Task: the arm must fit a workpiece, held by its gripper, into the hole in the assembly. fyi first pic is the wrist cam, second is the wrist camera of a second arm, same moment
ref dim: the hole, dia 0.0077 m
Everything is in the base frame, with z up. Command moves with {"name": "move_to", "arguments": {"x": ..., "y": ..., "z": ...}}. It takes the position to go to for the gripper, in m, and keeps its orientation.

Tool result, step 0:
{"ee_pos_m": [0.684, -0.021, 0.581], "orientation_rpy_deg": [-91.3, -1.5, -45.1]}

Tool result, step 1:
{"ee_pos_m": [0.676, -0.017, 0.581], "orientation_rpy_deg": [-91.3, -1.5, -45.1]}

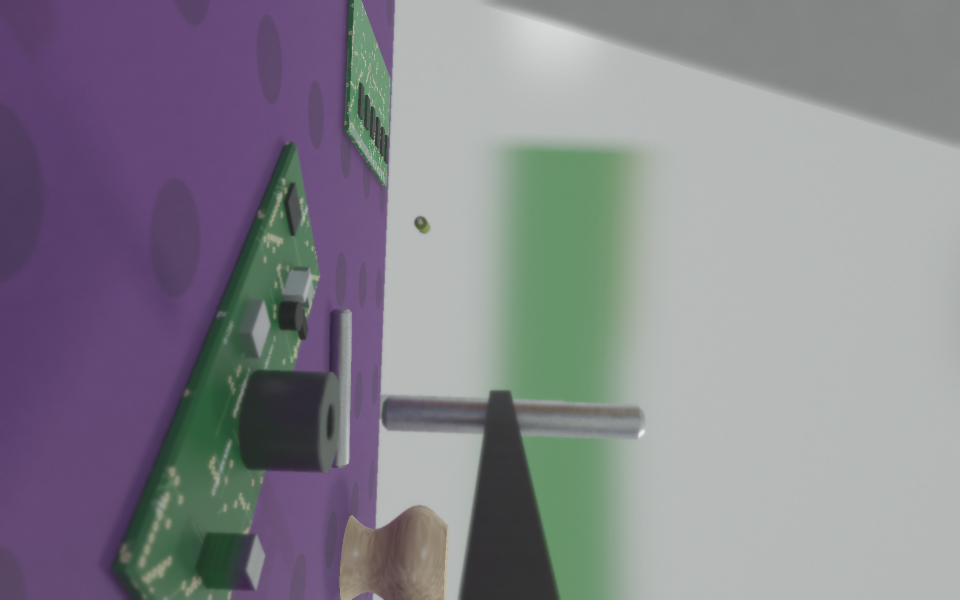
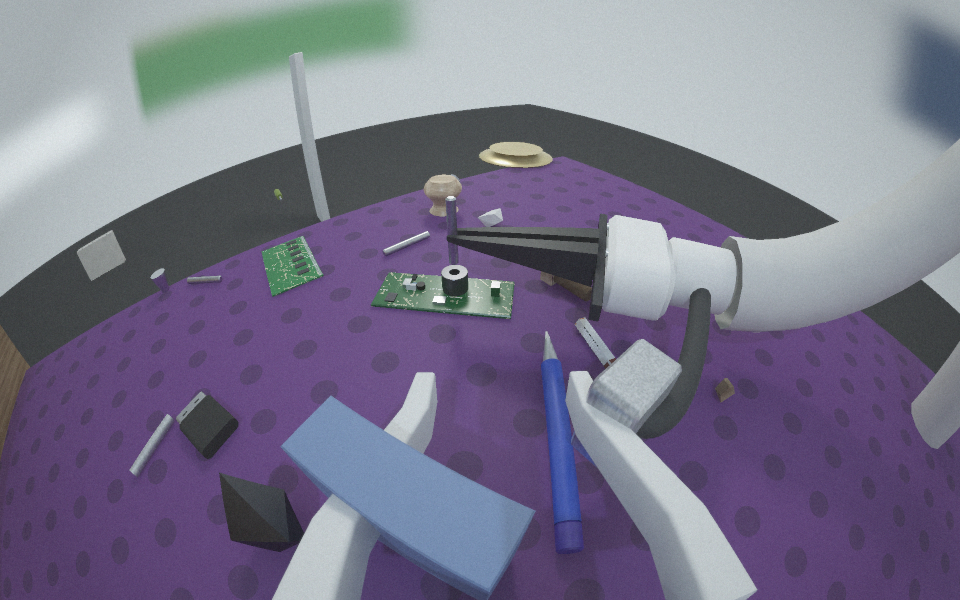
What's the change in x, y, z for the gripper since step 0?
[-0.008, 0.004, 0.000]

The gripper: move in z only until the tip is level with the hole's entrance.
{"name": "move_to", "arguments": {"x": 0.676, "y": -0.017, "z": 0.569}}
